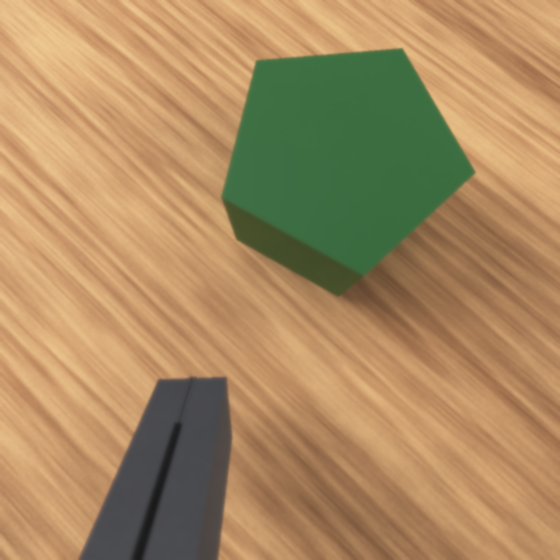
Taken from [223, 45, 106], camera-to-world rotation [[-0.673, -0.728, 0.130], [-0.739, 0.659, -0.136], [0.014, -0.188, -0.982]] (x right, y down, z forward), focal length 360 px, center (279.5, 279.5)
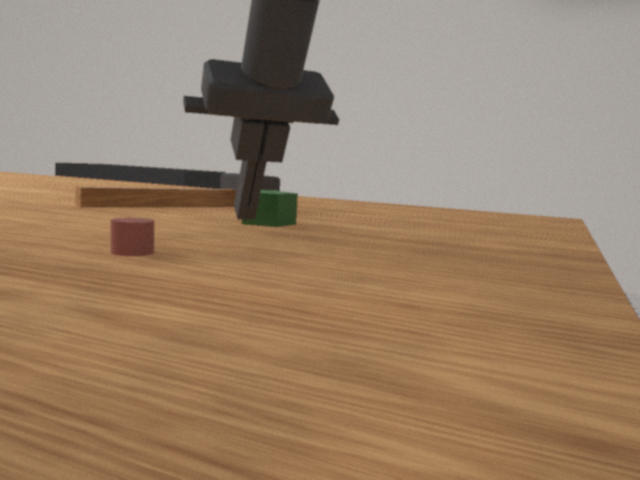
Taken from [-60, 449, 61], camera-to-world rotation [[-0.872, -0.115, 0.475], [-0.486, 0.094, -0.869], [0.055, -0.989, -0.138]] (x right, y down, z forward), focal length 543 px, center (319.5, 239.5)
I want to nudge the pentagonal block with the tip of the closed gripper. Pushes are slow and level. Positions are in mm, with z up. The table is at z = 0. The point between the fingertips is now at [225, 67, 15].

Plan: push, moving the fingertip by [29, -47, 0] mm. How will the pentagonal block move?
It slides, and turns clockwise by about 20° (seen from above).

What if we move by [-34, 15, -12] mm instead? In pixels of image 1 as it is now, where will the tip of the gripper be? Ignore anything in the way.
[248, 544]
